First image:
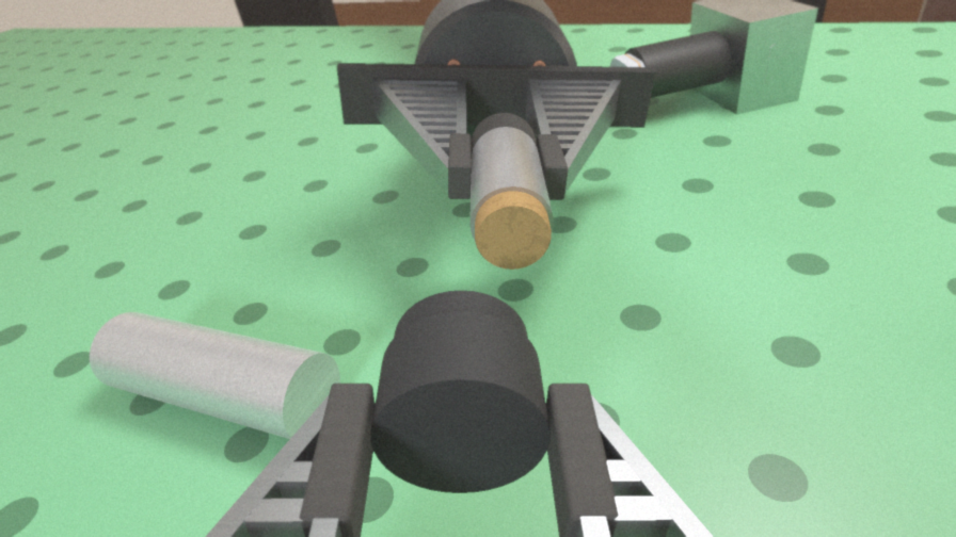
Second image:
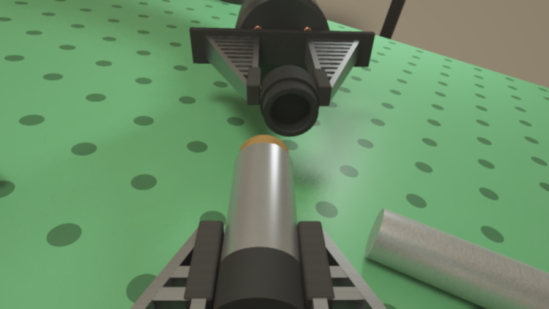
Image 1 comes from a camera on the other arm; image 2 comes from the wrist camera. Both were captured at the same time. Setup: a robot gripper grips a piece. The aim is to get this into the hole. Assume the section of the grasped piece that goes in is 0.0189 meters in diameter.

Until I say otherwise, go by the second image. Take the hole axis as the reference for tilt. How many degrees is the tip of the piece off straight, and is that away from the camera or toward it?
2°, toward the camera

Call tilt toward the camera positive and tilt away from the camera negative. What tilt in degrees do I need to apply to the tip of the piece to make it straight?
-2°

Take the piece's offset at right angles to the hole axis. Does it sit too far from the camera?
No.

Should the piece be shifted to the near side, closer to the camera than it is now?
No

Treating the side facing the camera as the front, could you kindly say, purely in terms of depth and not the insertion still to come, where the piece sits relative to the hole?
In front of it

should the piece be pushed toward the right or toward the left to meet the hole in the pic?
toward the right

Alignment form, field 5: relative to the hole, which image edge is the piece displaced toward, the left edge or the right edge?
Left edge
